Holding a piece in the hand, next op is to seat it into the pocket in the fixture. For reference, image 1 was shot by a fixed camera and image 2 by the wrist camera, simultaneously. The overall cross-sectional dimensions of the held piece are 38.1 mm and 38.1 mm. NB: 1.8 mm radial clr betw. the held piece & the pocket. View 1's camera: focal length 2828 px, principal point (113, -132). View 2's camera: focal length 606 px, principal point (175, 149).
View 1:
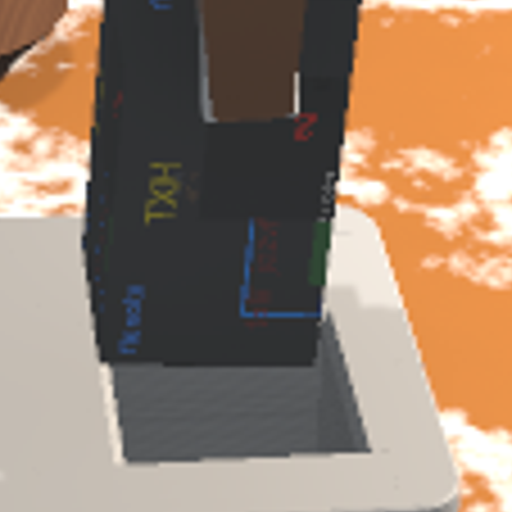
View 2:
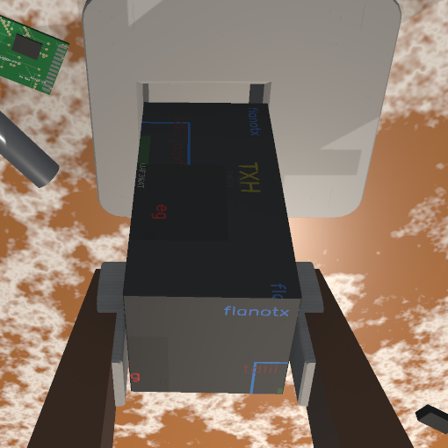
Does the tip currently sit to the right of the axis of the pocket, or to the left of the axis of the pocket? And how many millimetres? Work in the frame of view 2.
0.4 mm right

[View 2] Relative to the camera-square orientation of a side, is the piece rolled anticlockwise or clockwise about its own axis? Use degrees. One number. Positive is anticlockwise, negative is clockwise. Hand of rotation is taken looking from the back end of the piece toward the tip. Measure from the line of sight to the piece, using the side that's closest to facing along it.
-3

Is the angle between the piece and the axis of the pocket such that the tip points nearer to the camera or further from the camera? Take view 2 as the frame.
nearer

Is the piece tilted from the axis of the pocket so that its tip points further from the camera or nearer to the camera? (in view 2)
nearer

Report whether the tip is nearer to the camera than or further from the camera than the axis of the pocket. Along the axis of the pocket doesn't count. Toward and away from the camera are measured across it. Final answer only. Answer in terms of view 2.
nearer

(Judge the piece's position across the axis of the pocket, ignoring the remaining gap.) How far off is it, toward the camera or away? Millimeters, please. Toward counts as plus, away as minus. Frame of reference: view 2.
+6.3 mm

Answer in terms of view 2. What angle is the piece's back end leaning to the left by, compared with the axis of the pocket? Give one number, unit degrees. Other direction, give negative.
1
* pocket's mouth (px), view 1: (227, 384)
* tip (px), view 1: (194, 305)
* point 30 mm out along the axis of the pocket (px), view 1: (230, 244)
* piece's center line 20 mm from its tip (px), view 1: (204, 211)
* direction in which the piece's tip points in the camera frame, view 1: [-0.08, 0.90, 0.42]
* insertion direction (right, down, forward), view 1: [0.00, 0.91, 0.41]
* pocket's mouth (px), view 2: (202, 138)
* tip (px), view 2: (203, 150)
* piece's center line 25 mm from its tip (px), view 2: (205, 202)
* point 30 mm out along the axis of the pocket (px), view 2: (205, 189)
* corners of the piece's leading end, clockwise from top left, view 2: (144, 101), (267, 102), (257, 194), (147, 193)
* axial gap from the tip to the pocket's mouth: 17.4 mm
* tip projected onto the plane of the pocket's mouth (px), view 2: (202, 123)
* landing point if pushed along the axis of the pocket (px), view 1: (193, 386)

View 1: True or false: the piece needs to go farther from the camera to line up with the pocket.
True

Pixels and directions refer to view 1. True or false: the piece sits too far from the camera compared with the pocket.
False

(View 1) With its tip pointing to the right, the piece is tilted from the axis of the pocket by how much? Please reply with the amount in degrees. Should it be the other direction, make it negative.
-4

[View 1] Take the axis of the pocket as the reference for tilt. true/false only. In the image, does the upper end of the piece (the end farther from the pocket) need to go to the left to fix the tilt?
true
